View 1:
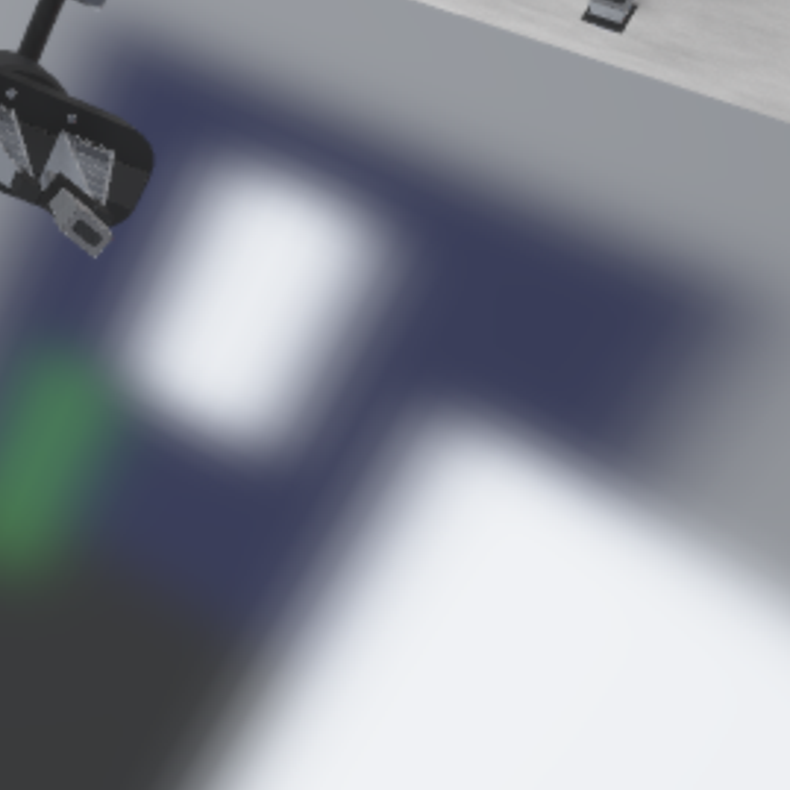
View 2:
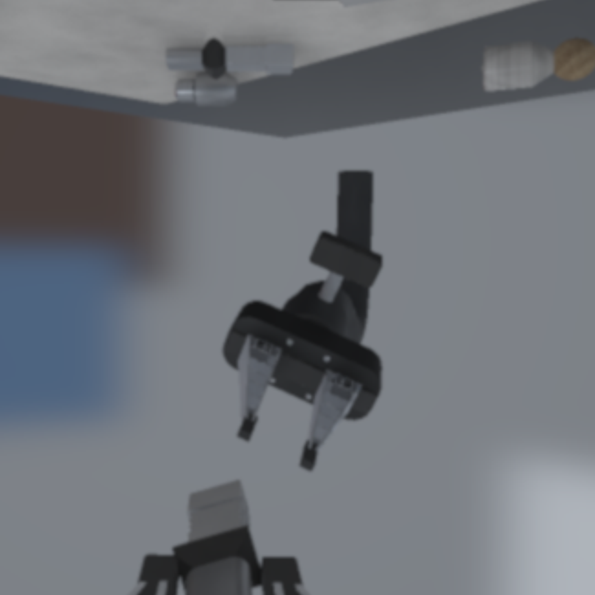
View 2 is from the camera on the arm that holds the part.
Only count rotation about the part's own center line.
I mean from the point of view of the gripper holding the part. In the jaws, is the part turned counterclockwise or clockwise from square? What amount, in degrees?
Counterclockwise, 17°
